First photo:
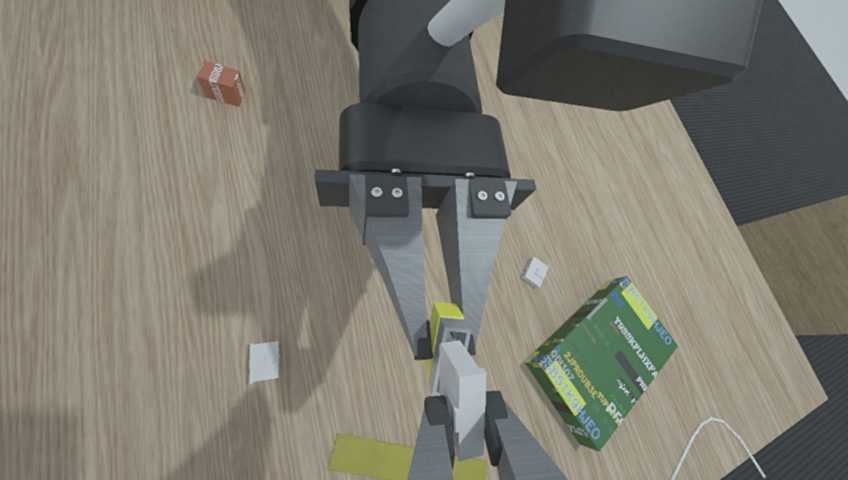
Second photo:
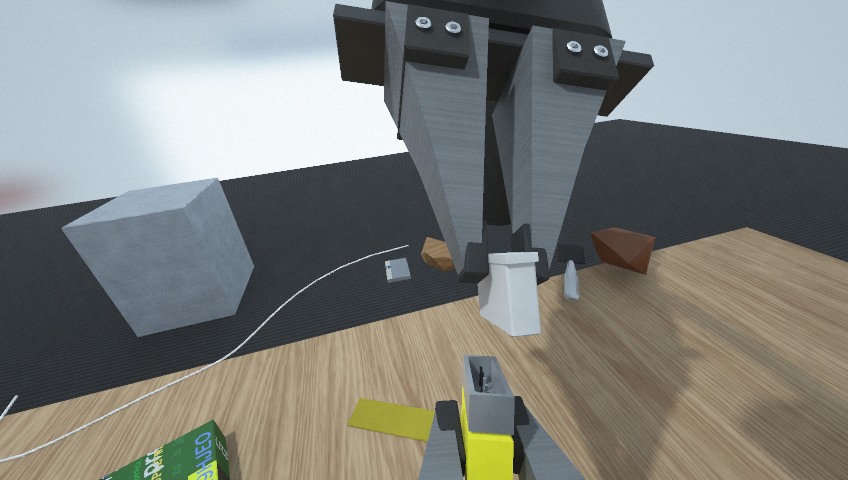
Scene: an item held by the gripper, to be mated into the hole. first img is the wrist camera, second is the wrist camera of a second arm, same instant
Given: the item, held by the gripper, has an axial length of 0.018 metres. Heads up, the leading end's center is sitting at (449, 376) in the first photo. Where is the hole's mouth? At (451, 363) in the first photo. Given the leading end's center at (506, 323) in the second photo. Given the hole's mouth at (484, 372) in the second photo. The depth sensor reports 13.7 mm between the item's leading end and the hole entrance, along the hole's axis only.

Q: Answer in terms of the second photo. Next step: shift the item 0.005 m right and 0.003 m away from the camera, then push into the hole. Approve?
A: Not yet. That move goes the wrong way. Swing the item's rear end 6° right, pivoting on its leading end. Twist it 11° clockwise, as seen from its rear end. Move the item 0.005 m left and 0.003 m away from the camera. Then slide it straight in.
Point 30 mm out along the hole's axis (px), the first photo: (477, 429)
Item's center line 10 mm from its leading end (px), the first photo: (461, 398)
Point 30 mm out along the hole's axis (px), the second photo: (487, 257)
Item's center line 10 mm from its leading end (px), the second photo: (503, 283)
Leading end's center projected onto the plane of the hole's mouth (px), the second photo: (505, 379)
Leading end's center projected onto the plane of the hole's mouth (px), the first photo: (440, 351)
